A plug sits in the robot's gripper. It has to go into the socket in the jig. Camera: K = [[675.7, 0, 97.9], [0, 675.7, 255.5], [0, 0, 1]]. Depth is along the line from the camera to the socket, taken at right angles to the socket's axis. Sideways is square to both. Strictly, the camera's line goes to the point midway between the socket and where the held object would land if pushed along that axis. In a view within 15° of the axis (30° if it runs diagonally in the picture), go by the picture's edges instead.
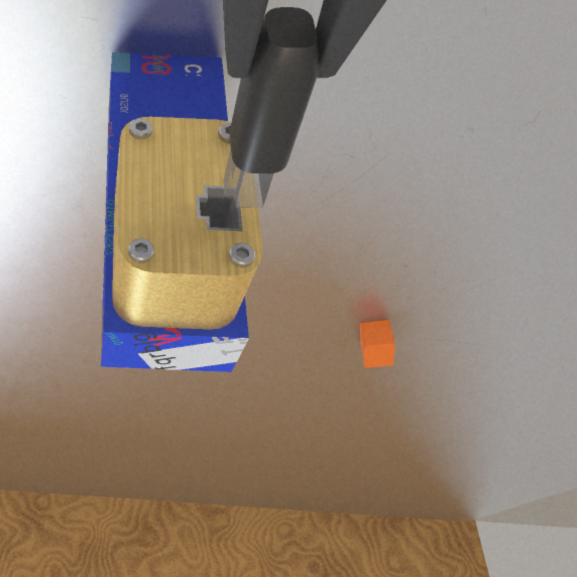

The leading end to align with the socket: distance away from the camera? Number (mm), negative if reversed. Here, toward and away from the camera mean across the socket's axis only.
-2.0

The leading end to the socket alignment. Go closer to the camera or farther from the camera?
closer

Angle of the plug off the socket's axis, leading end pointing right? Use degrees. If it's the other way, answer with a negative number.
3

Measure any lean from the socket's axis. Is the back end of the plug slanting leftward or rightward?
It slants leftward.

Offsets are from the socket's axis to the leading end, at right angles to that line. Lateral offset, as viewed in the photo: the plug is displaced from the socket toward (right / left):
Right

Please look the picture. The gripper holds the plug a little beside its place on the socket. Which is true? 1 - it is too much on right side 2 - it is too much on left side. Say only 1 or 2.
1
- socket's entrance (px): (222, 207)
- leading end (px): (246, 189)
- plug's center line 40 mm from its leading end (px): (281, 61)
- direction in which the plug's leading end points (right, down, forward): [0.02, 0.53, 0.85]
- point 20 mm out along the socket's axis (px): (239, 155)
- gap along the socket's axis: 7.3 mm
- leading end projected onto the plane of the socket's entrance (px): (240, 206)
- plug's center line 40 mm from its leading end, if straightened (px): (291, 61)
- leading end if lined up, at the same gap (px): (228, 190)
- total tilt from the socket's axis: 3°
